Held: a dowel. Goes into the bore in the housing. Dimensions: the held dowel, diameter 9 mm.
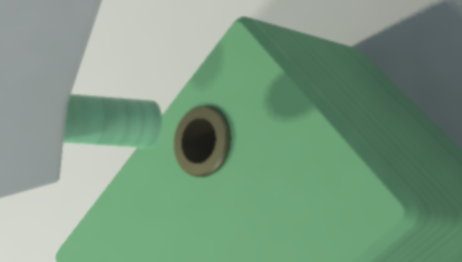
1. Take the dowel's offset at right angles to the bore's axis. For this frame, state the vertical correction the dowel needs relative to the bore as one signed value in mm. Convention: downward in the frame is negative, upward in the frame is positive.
-2 mm

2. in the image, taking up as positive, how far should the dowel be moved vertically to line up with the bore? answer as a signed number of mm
-2 mm

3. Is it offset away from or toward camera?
Toward

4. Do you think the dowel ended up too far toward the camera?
Yes

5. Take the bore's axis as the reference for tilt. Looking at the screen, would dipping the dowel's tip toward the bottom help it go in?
Yes

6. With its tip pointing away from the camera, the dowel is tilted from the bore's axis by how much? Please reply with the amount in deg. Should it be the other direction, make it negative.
-14.8

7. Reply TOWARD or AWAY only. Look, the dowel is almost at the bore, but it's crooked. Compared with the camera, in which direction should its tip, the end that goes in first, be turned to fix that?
AWAY
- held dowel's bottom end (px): (150, 124)
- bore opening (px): (198, 140)
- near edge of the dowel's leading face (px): (161, 126)
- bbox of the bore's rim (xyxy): [181, 117, 216, 163]
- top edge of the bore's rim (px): (202, 117)
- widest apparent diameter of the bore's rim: 47 px
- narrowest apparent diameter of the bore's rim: 35 px
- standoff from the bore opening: 14 mm
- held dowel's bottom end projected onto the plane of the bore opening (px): (204, 132)
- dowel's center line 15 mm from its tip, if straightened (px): (86, 114)
